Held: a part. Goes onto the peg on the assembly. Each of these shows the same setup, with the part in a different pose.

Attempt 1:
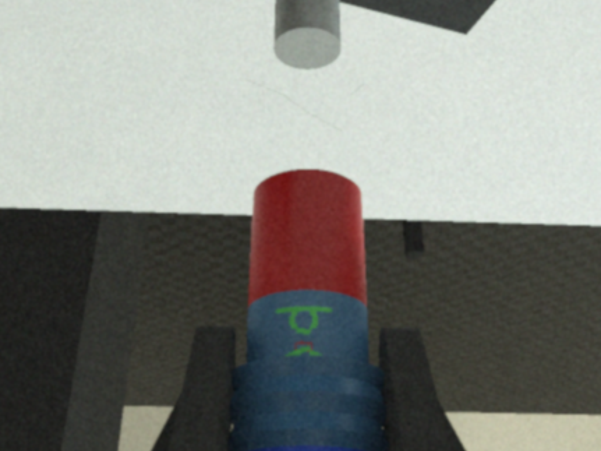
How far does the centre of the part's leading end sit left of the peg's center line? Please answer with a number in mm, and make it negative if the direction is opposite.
0

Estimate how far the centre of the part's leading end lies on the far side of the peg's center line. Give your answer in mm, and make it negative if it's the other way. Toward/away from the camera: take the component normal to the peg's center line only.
0

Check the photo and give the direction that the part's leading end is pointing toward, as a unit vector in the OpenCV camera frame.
[0.01, -0.82, 0.58]

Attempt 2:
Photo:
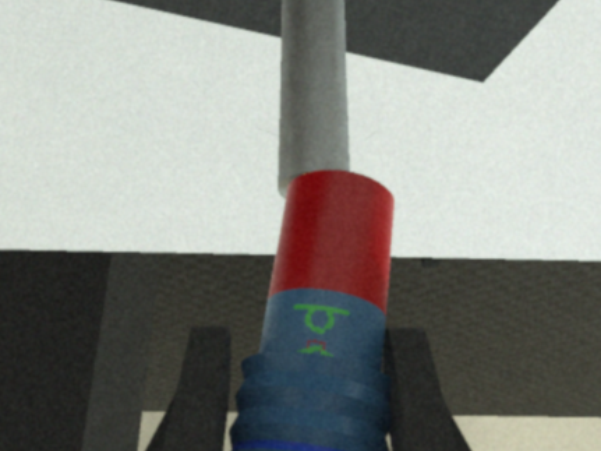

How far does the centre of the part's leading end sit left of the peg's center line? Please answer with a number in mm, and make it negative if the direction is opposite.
-4

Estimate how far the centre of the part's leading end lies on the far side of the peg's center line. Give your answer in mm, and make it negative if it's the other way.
-4

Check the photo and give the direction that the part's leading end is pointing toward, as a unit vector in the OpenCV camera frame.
[0.14, -0.81, 0.57]
